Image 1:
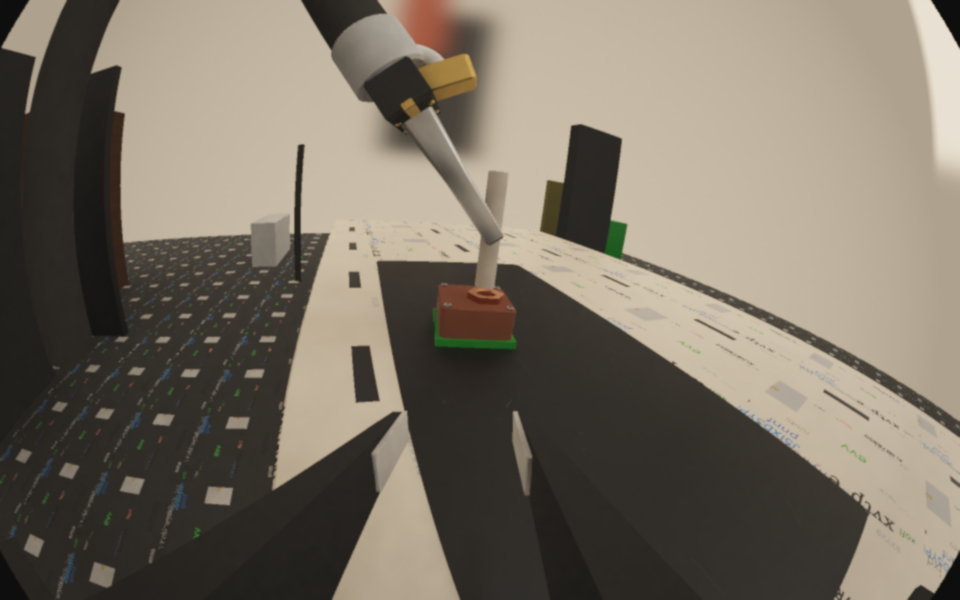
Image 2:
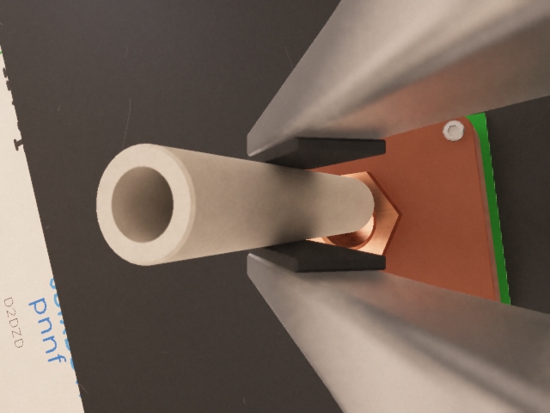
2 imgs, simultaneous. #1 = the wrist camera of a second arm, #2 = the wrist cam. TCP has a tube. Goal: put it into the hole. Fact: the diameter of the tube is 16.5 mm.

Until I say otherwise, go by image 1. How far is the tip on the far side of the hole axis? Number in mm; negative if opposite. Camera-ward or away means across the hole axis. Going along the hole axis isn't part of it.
-5.1

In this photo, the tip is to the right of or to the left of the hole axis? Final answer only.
Left

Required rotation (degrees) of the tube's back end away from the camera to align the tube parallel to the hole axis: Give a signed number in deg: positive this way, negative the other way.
0
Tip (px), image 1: (484, 285)
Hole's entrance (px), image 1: (486, 292)
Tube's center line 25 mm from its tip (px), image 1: (488, 257)
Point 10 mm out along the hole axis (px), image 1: (487, 281)
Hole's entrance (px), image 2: (345, 220)
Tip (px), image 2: (346, 204)
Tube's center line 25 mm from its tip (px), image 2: (318, 204)
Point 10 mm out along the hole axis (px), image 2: (336, 221)
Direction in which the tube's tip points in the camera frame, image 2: [0.41, 0.00, 0.91]
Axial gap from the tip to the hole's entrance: 7.5 mm
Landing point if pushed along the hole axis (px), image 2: (353, 204)
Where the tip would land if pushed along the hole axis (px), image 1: (483, 294)

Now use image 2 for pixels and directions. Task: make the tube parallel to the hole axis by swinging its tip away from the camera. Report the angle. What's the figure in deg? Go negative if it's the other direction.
0

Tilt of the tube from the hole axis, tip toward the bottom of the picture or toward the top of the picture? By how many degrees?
0°
